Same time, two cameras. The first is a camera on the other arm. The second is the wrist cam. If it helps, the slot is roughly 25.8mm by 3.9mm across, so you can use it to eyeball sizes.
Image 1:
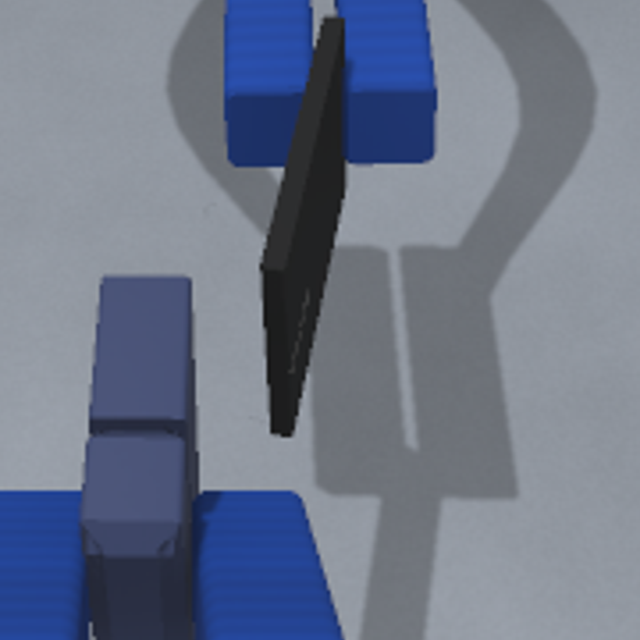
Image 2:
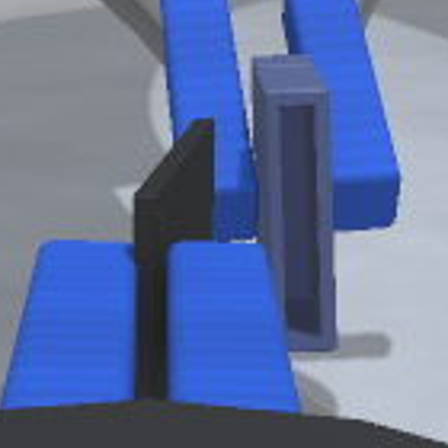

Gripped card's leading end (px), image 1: (276, 357)
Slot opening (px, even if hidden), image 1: (153, 380)
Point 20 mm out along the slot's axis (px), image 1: (162, 205)
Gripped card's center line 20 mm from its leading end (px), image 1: (315, 189)
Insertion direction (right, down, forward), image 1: [-0.05, 0.65, -0.76]
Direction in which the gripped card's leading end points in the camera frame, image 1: [-0.25, 0.63, -0.73]
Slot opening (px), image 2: (300, 221)
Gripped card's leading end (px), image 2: (204, 227)
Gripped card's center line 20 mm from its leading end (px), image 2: (169, 287)
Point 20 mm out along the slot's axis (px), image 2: (320, 279)
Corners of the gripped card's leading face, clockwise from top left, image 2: (195, 117), (214, 118), (212, 338), (193, 336)
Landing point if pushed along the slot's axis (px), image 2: (203, 221)
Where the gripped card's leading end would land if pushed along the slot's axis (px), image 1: (277, 380)
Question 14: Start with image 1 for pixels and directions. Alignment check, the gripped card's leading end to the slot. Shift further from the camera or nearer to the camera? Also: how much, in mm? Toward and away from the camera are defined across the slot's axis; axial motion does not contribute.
0.6 mm further
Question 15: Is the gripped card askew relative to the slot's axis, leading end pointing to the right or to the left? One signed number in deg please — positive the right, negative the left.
-11.4
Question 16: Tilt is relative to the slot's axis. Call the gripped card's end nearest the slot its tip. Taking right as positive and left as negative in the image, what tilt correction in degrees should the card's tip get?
11.4°
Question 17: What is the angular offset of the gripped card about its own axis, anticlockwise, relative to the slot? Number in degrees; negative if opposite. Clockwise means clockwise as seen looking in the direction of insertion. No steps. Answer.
-2.5
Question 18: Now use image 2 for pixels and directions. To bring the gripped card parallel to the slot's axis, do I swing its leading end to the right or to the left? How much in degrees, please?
11.2 degrees left
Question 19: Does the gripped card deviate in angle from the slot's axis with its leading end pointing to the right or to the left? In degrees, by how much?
11.2 degrees right
